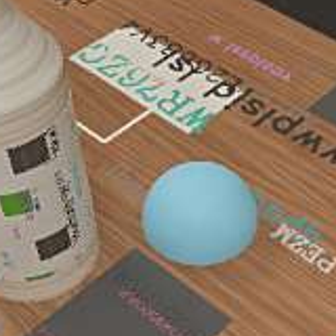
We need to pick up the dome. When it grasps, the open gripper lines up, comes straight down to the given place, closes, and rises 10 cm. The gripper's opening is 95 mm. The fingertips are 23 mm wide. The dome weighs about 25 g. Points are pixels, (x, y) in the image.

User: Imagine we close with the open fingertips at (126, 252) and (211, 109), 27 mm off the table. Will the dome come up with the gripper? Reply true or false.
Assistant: false
